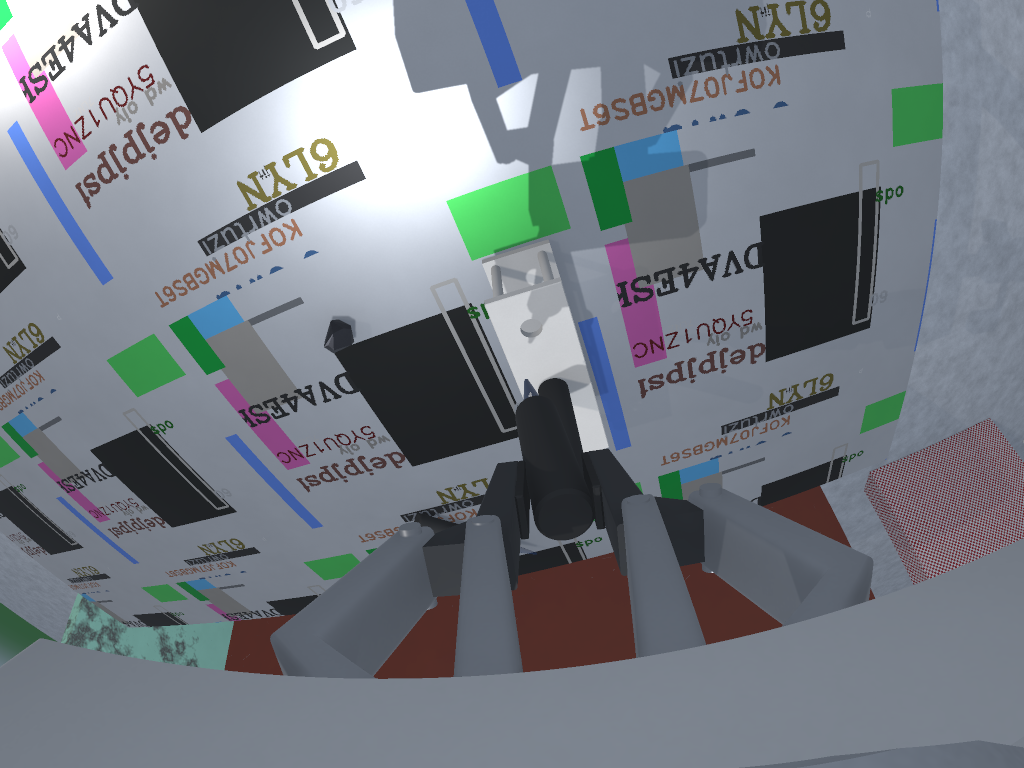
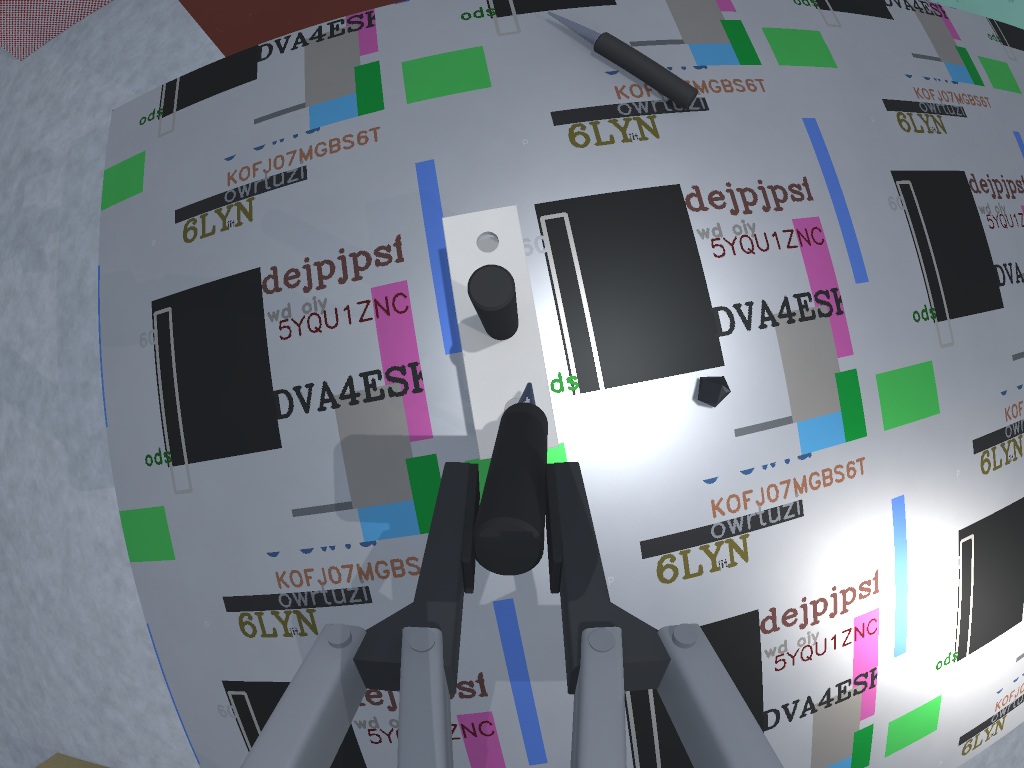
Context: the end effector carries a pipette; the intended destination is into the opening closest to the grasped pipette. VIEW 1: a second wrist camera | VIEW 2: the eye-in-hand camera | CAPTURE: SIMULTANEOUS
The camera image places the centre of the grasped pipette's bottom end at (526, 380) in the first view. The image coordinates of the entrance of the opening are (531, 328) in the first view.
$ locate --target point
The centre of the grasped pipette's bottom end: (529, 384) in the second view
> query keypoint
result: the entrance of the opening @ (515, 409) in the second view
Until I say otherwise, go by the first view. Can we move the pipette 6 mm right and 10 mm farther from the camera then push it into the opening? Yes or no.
No. That move goes the wrong way. Swing the pipette's rear end 3° left and 22° farther from the camera, pivoting on its tip. Move the pipette 6 mm right and 10 mm closer to the camera. Then slide it straight in.
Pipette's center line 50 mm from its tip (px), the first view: (539, 424)
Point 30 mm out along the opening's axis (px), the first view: (538, 368)
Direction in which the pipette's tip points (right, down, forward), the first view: [-0.06, -0.31, 0.95]
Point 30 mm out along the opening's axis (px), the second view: (514, 409)
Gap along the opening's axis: 25 mm
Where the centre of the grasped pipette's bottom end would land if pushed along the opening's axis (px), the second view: (529, 387)
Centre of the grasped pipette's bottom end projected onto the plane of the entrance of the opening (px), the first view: (521, 347)
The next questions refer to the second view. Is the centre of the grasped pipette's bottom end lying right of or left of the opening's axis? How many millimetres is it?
Right, 6 mm
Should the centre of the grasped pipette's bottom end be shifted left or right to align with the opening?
Left
